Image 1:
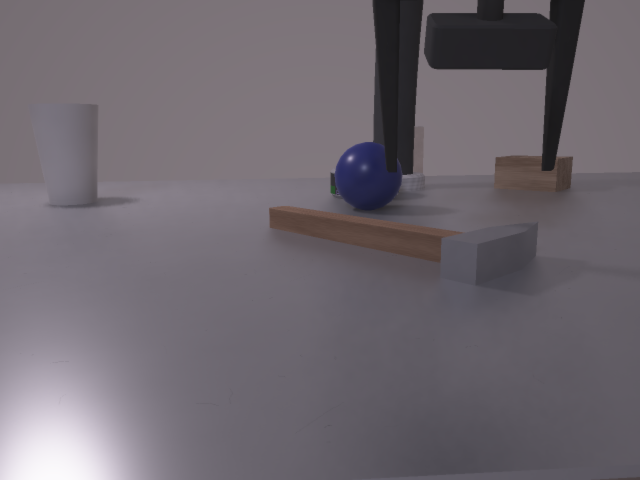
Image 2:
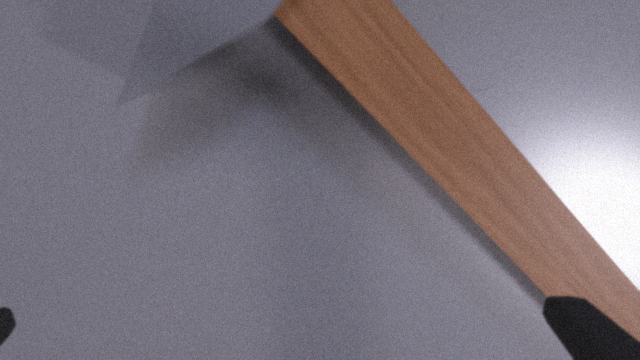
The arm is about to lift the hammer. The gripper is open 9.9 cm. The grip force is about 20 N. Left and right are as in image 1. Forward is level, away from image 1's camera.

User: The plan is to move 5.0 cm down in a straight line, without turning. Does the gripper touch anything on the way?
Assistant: Yes
